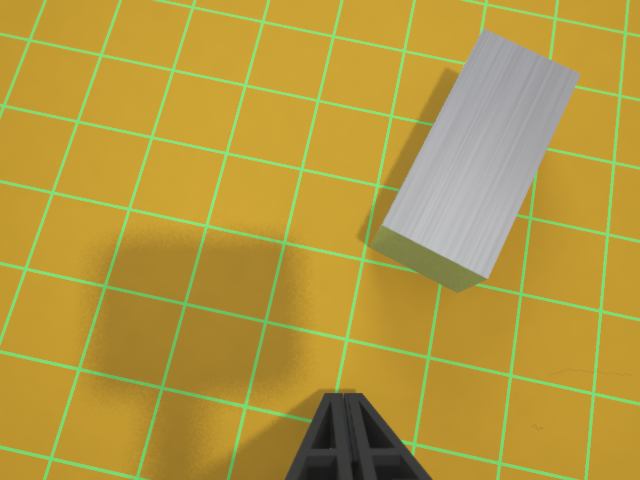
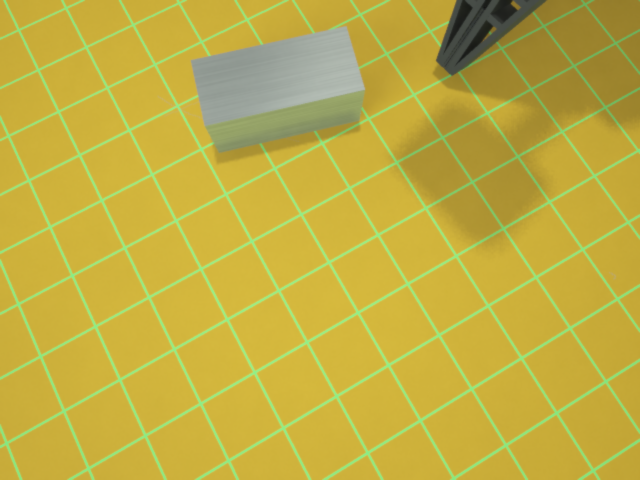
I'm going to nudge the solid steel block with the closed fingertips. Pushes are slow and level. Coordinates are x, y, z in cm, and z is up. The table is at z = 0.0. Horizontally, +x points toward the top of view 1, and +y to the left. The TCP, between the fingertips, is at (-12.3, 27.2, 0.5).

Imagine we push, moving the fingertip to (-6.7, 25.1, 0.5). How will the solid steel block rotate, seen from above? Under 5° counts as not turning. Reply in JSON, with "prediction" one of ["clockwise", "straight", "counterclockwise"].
{"prediction": "clockwise"}
